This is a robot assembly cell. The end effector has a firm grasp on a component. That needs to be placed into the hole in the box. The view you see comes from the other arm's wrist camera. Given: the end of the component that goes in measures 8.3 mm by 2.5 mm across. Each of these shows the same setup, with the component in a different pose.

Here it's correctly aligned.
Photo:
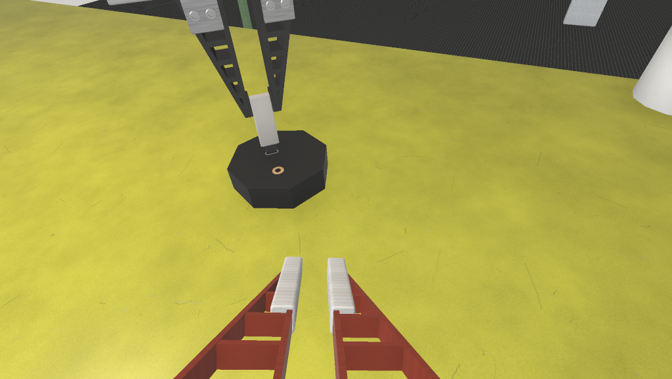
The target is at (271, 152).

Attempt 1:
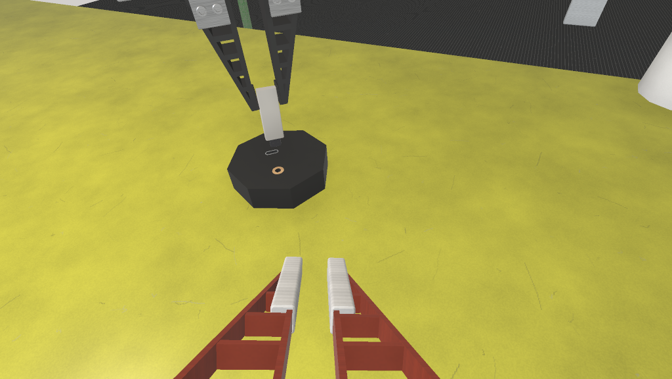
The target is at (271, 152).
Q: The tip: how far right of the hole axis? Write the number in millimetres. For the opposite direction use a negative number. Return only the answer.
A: 4
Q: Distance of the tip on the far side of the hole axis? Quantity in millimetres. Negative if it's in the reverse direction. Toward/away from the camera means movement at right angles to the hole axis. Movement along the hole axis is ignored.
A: 2
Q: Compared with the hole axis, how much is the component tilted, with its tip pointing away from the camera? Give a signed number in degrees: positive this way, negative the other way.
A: -3
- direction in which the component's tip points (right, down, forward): [0.03, 0.76, 0.65]

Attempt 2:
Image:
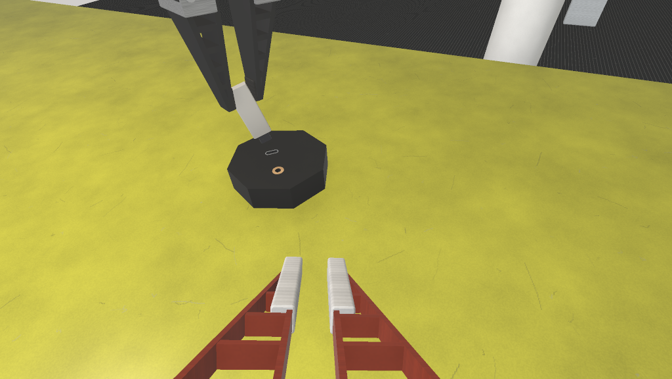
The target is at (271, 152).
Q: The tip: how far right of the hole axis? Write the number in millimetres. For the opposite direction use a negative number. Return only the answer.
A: -2
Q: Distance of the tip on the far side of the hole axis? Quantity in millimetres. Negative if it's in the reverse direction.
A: -2
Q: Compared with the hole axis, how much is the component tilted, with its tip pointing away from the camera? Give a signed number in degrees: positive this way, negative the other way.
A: 1
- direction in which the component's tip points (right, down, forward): [0.28, 0.64, 0.72]

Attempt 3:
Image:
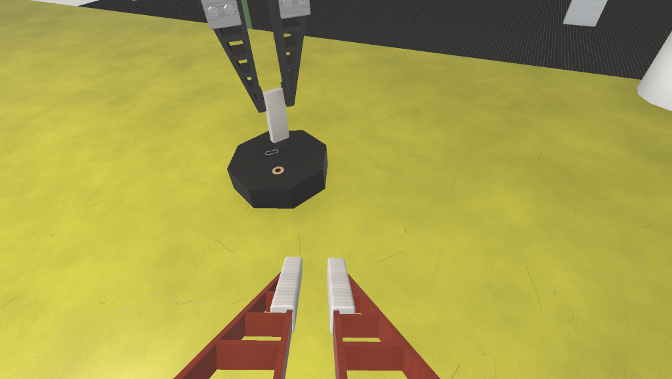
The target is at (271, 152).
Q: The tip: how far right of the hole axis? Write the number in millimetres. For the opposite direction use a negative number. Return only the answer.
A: 8
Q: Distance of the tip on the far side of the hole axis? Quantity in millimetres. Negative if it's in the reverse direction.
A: 2
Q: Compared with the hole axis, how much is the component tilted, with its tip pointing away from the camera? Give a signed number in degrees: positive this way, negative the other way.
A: -2
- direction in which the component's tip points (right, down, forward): [0.01, 0.75, 0.66]

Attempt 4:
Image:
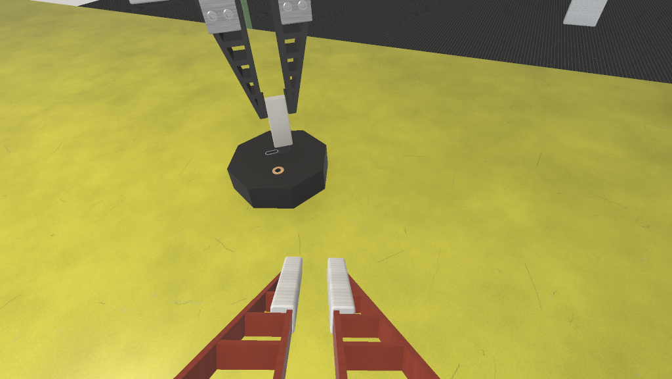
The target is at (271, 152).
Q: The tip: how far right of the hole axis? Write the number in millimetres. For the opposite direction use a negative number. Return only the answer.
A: 10
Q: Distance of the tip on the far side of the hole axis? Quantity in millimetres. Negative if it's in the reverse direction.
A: -3
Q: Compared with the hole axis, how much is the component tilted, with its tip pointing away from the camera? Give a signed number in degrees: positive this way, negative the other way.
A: 2
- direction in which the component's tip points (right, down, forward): [0.03, 0.70, 0.71]

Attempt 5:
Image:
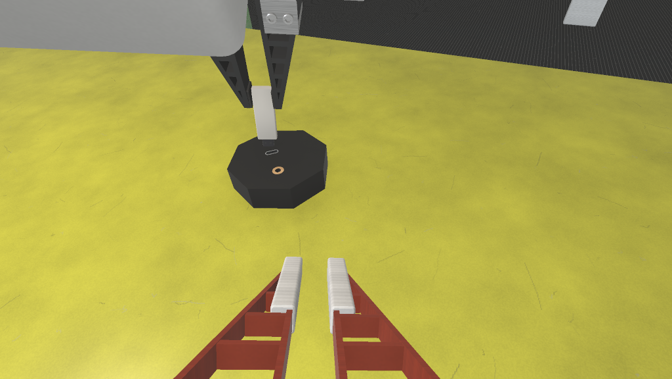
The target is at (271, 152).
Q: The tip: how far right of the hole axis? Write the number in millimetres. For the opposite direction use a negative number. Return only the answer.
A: -1
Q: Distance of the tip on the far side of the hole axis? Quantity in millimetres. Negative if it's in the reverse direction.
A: -2
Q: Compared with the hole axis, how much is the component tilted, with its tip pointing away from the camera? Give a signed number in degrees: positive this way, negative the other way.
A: 0
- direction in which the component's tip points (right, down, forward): [-0.04, 0.74, 0.67]

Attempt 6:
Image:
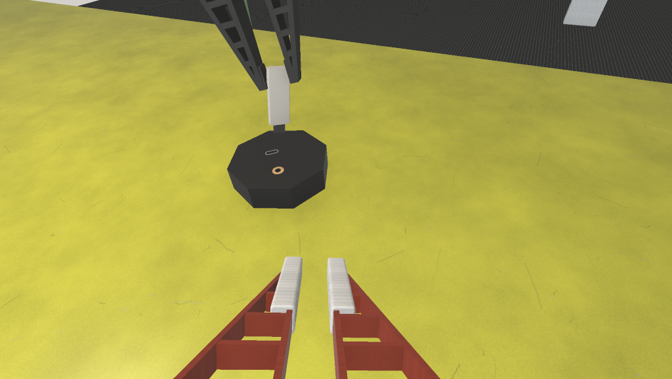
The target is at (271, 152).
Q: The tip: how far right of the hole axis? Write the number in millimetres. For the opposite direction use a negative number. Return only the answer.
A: 8
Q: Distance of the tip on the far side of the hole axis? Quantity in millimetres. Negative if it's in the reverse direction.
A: -7
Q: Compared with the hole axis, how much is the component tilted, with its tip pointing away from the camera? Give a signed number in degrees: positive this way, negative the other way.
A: -1
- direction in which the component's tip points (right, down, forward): [-0.09, 0.76, 0.64]

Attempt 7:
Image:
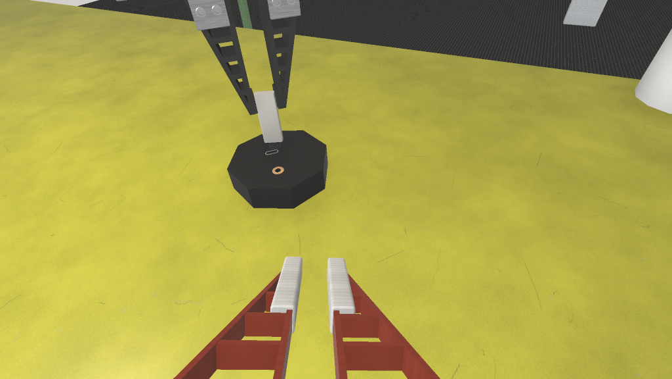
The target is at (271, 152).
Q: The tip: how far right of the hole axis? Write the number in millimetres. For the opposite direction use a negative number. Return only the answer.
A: 3
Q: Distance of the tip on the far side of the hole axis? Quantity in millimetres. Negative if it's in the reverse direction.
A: 1
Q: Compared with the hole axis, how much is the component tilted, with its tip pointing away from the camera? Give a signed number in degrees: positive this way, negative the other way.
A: 0
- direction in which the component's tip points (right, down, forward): [0.04, 0.72, 0.69]
